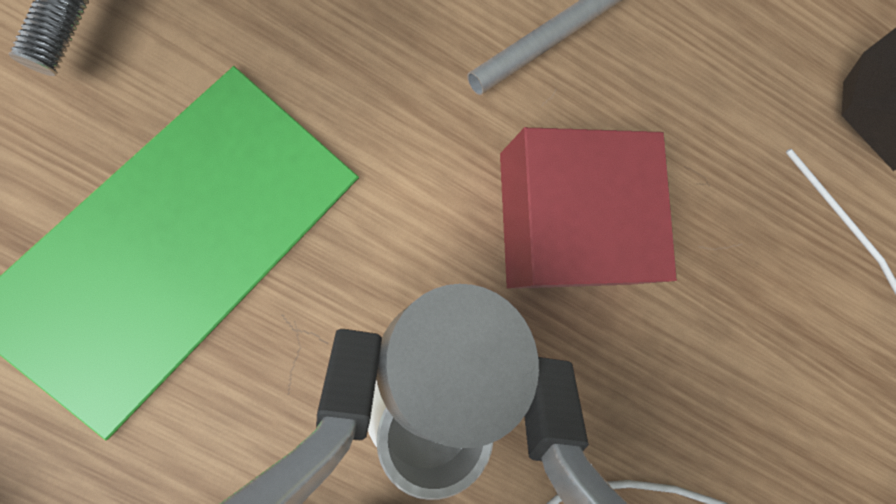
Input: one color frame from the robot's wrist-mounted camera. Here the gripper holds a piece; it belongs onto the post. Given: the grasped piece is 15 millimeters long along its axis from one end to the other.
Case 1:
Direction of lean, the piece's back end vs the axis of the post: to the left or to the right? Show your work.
Leading end at (445, 366)
10 mm back along its center line: (458, 363)
If it were straight, that would be at (453, 371)
The difference has a component of 5.0 px to the right
At about 4.39 px/mm, that's 5.0 / 4.39 = 1.1 mm
Its back end leans asin(1.1 / 10) = 6° that way, so its leading end points to the left
Final answer: right
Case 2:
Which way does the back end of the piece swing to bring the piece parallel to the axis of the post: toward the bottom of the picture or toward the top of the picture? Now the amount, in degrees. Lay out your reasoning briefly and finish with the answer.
Leading end at (445, 366)
10 mm back along its center line: (458, 363)
If it were straight, that would be at (453, 371)
The difference has a component of 7.8 px toward the top of the picture
At about 4.57 px/mm, that's 7.8 / 4.57 = 1.7 mm
Its back end leans asin(1.7 / 10) = 10° that way, so its leading end points toward the bottom of the picture
Final answer: down, 10°
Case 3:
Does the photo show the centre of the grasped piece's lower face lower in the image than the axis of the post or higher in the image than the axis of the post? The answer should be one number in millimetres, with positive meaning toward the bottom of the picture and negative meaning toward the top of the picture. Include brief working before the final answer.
Leading end at (445, 366), post at (436, 437)
Gap along the axis ≈ 5.0 mm
Pushed straight on, it lands at (442, 363)
Its miss has a component of 73.7 px toward the top of the picture
Scale that way ≈ 4.1 px/mm
Offset = 73.7 / 4.1 = 18.0 mm
Final answer: -18.0
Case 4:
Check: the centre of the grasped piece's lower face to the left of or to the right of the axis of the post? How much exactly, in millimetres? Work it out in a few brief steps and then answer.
Leading end at (445, 366), post at (436, 437)
Gap along the axis ≈ 5.0 mm
Pushed straight on, it lands at (442, 363)
Its miss has a component of 5.3 px to the right
Scale that way ≈ 3.93 px/mm
Offset = 5.3 / 3.93 = 1.3 mm
Final answer: right, 1.3 mm
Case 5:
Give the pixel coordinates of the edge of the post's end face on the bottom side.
(436, 497)
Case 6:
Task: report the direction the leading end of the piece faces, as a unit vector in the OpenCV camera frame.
[-0.29, 0.28, 0.92]
